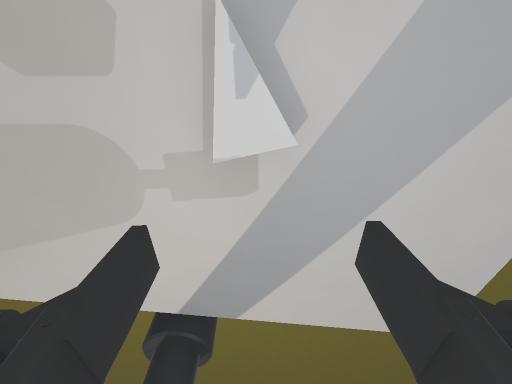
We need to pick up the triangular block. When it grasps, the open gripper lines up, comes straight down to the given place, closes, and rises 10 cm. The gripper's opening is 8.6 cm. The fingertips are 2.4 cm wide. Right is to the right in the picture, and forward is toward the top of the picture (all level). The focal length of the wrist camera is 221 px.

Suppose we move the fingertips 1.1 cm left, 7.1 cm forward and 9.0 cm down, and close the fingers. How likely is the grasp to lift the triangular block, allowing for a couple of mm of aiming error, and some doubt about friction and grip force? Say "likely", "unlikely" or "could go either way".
likely
